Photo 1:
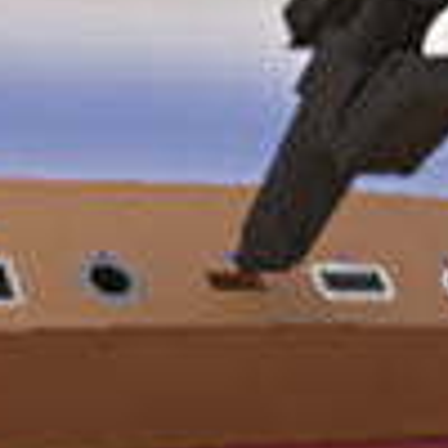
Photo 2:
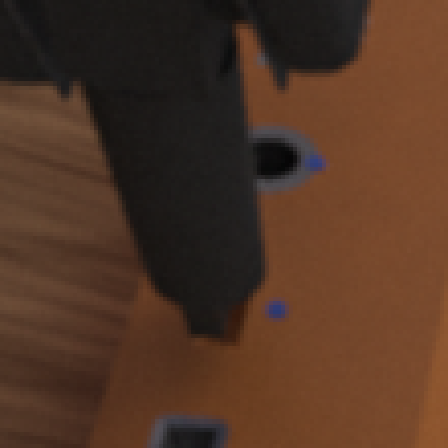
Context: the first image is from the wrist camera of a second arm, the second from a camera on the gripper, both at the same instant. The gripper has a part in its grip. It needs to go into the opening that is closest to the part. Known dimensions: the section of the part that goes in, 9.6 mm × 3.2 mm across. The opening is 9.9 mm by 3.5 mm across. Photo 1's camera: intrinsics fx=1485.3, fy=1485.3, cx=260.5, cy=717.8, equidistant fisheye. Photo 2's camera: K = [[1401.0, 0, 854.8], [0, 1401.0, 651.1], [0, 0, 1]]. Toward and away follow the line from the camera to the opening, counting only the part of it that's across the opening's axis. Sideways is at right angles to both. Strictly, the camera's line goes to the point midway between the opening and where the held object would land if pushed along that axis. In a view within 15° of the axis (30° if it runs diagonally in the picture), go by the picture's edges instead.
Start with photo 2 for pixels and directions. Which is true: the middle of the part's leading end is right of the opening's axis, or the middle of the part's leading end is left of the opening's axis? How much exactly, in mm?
Left, 1.0 mm
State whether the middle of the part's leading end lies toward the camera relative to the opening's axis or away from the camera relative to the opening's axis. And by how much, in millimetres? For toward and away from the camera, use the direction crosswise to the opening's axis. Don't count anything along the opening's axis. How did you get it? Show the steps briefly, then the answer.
Photo 2: tip at (215, 304), opening at (227, 306)
Photo 1: tip at (260, 266), opening at (237, 280)
Let g be the gap along the axis, d the offset away from photo 2's camera, and s the offset to the right in photo 2
s ≈ -1.0 mm
In photo 2 it looks 0.4 mm out along the axis: 0.69 g + 0.73 d = 0.4
In photo 1 it looks 3.7 mm out along the axis: 0.75 g - 0.61 d + 0.27 s = 3.7
Solving: g = 3.2 mm, d = -2.5 mm
Final answer: Toward, 2.5 mm
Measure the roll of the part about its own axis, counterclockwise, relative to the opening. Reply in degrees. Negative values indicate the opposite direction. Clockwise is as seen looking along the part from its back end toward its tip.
2
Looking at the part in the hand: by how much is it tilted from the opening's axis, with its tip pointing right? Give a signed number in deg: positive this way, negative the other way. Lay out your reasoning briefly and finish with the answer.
Tip at (215, 304)
30 mm back along its center line: (158, 59)
If it were straight, that would be at (131, 54)
The difference has a component of 23.7 px right
At about 12.89 px/mm, that's 23.7 / 12.89 = 1.8 mm
Its back end leans asin(1.8 / 30) = 3° that way, so its tip points left
Final answer: -3
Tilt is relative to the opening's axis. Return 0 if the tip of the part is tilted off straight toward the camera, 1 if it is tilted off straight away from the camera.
1
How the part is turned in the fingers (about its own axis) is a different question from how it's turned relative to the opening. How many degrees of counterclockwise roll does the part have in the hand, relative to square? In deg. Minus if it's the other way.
0
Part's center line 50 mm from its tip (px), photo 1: (398, 18)
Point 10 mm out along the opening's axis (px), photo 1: (262, 238)
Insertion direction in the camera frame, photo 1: [-0.40, 0.42, 0.81]
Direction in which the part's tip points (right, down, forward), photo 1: [-0.38, 0.49, 0.79]
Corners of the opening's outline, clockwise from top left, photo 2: (220, 269), (254, 273), (234, 344), (198, 340)
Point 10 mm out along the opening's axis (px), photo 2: (204, 235)
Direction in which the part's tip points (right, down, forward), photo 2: [-0.23, 0.47, 0.85]
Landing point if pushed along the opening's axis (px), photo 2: (222, 326)
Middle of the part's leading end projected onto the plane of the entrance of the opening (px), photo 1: (252, 279)
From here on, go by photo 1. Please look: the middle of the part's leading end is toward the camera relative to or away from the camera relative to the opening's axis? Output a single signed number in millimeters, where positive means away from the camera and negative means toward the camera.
1.9
